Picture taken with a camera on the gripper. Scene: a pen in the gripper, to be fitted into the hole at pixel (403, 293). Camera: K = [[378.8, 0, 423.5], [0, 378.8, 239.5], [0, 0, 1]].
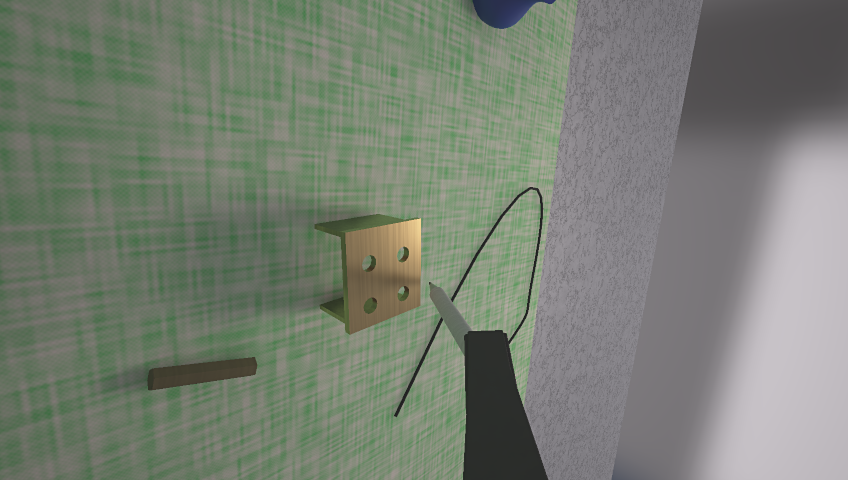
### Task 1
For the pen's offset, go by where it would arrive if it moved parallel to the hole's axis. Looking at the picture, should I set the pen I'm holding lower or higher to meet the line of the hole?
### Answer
lower
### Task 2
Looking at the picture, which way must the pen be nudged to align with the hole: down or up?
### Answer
Down
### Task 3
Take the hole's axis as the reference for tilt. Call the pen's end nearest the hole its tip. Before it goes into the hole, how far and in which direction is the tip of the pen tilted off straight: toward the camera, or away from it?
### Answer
31° away from the camera
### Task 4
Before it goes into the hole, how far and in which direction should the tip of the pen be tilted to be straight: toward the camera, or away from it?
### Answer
31° toward the camera
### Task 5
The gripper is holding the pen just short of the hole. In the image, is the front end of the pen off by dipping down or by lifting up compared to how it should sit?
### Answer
up
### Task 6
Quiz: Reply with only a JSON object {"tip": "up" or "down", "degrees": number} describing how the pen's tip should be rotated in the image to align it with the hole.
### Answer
{"tip": "down", "degrees": 14}
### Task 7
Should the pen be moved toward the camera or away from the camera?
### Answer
toward the camera
